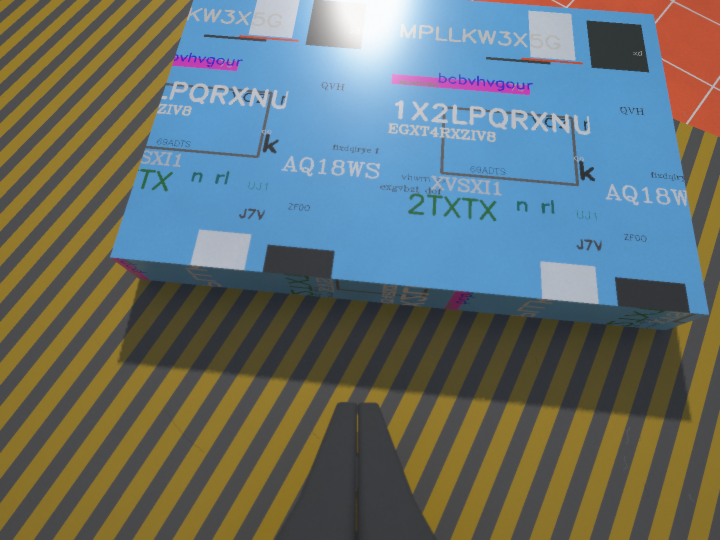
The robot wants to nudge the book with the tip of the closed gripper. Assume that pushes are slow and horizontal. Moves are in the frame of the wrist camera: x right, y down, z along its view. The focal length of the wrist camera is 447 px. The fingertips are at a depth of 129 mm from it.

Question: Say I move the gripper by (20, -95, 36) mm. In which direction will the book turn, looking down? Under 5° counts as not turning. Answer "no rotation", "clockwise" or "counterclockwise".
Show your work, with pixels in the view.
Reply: The push goes from (357, 413) to (411, 126).
In the view, it goes mostly up.
The center of mass is at (411, 139). Projected to the push's height, it's at (412, 132).
The push's line passes through the center of mass.
Pushing up, through the center of mass, slides it with almost no turn.
Answer: no rotation

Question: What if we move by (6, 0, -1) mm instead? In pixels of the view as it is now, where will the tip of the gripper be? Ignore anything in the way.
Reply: (377, 414)

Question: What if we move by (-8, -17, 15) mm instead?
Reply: (333, 345)
